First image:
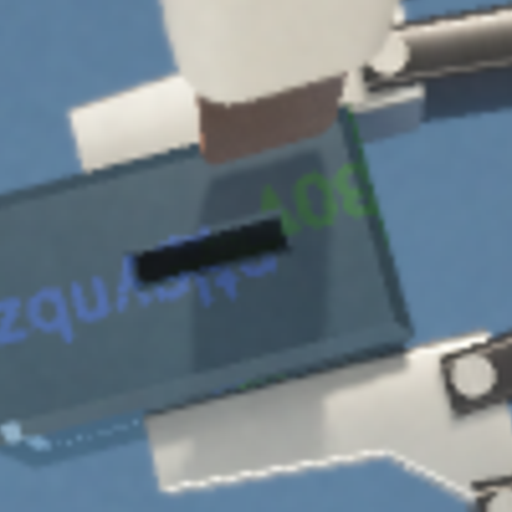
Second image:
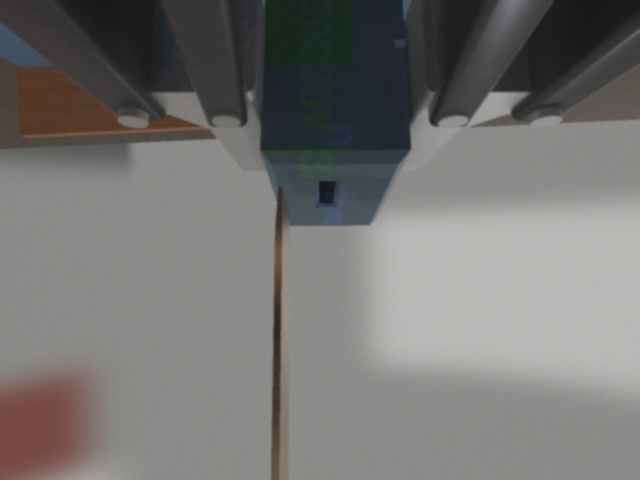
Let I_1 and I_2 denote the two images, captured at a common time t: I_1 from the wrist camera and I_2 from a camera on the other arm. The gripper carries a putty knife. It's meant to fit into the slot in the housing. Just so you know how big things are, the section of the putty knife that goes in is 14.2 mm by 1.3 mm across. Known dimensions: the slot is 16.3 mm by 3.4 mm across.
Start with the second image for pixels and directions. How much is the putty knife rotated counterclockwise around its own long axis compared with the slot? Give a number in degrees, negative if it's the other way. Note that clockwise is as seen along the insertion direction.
1
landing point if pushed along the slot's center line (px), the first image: (266, 152)
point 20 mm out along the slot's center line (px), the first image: (210, 219)
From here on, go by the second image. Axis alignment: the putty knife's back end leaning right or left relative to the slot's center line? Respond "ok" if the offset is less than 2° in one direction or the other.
ok
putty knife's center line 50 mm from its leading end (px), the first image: (275, 34)
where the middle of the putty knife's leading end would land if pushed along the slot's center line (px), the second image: (284, 181)
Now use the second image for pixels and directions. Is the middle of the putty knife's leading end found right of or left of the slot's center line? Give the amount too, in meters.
left, 0.0089 m
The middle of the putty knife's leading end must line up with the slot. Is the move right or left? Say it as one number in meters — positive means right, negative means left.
0.0089
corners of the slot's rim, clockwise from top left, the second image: (318, 182), (336, 182), (333, 206), (319, 206)
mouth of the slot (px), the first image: (210, 249)
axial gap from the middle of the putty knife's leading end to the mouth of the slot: 0.0031 m
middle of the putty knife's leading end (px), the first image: (266, 147)
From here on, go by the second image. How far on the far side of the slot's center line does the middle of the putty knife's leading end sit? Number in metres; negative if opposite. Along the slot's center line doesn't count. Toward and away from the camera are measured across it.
-0.0081
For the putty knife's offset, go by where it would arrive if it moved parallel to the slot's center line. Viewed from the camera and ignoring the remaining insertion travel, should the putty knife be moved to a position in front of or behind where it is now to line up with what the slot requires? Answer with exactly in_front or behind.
behind
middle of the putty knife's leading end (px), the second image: (283, 196)
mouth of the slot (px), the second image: (326, 195)
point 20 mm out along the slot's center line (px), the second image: (327, 287)
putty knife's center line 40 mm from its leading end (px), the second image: (281, 415)
